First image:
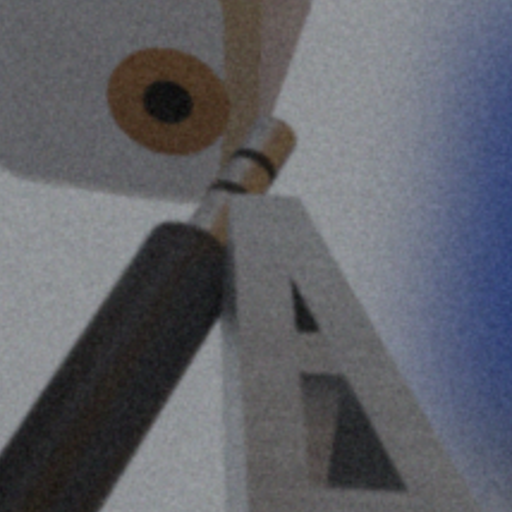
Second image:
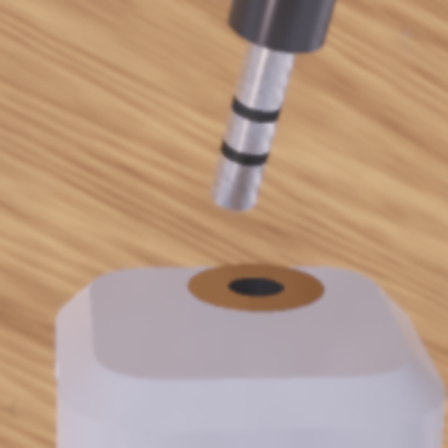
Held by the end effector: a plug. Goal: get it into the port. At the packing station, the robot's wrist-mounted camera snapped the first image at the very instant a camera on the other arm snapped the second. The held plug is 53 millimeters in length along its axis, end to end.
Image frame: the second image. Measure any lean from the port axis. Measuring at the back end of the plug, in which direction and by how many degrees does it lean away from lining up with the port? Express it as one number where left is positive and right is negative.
-11°

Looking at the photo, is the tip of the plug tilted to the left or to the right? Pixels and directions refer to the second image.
To the left.

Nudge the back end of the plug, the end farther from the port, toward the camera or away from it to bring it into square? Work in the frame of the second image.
Away from it

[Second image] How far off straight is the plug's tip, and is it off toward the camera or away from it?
12°, away from the camera

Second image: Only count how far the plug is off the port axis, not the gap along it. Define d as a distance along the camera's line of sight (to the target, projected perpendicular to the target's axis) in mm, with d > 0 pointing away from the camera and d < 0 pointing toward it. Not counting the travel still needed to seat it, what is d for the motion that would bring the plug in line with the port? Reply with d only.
-9

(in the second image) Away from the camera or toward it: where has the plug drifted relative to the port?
Away from it

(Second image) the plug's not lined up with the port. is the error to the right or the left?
to the left
